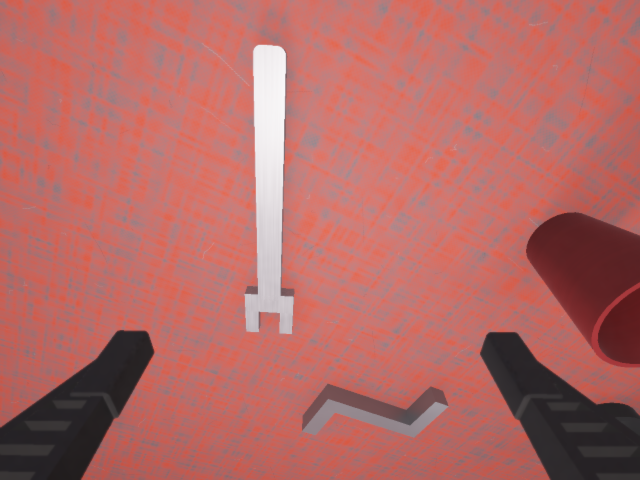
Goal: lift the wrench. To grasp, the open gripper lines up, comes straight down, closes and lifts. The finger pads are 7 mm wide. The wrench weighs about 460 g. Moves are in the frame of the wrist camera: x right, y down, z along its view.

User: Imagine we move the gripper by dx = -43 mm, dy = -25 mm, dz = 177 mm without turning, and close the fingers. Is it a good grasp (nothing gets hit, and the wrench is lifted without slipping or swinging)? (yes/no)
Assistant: yes

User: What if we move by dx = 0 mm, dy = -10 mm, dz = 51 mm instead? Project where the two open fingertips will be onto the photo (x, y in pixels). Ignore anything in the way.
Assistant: (211, 282) and (425, 283)

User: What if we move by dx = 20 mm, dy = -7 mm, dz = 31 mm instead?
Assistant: (247, 296) and (494, 297)

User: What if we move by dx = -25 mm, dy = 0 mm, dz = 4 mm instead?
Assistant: (75, 337) and (391, 338)

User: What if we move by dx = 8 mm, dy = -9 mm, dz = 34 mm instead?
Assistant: (218, 292) and (459, 293)

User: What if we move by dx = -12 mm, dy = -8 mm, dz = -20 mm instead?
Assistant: (54, 333) and (472, 335)

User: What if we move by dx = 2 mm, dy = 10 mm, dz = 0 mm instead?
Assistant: (160, 375) and (490, 376)
